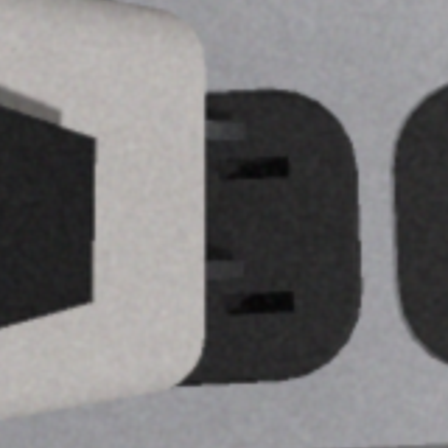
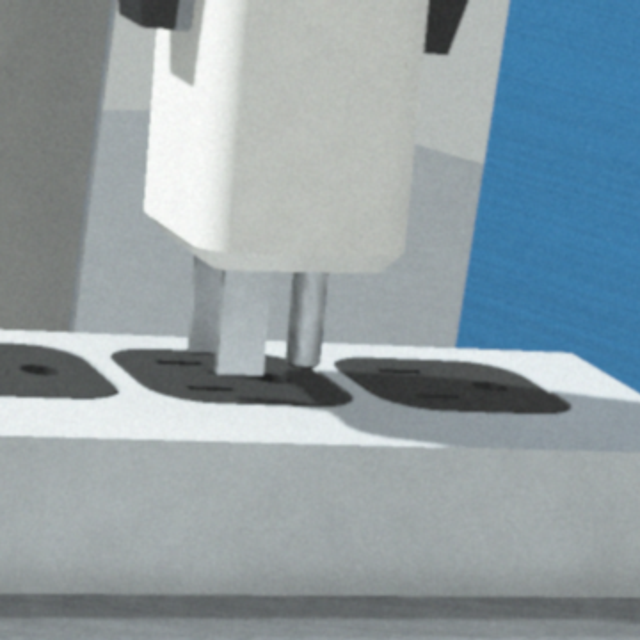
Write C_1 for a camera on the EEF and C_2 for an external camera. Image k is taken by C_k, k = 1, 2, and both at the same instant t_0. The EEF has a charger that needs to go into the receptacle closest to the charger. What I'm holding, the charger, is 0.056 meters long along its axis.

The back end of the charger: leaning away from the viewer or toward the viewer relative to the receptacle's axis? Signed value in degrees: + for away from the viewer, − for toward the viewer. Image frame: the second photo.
+1.1
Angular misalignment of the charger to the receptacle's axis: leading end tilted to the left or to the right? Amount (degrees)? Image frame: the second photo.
right, 3.0 deg
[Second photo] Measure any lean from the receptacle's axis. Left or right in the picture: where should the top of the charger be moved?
Right
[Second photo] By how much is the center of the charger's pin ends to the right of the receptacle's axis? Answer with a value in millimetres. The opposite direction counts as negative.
+3.7
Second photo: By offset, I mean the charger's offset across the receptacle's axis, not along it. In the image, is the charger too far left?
No
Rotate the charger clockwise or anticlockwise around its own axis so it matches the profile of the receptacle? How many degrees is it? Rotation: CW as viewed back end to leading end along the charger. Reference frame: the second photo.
anticlockwise, 3.5 deg
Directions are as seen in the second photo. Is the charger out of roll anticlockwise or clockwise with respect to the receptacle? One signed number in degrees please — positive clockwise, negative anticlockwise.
+3.5
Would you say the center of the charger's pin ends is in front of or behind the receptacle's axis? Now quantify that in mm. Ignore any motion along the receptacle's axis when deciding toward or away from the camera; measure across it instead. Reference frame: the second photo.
in front, 2.5 mm
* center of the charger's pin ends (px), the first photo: x=156, y=199
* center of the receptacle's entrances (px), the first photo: x=202, y=238
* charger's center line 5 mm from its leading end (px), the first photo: x=124, y=199
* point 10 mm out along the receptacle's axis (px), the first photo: x=135, y=236
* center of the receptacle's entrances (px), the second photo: x=231, y=377
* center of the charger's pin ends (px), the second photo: x=260, y=365
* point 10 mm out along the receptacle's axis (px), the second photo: x=240, y=305
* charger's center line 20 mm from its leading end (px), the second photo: x=273, y=217
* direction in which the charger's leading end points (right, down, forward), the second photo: [-0.08, 0.96, 0.27]
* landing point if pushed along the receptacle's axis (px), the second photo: x=258, y=385
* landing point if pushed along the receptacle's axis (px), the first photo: x=174, y=200
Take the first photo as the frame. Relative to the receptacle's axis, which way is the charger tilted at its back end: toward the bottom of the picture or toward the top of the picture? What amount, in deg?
down, 1.9 deg
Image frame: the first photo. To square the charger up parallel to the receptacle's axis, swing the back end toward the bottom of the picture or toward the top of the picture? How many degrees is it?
up, 1.9 deg
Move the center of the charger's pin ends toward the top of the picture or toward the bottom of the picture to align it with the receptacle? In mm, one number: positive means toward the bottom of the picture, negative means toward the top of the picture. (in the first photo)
+3.5
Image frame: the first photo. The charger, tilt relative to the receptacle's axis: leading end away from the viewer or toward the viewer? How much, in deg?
away, 2.6 deg
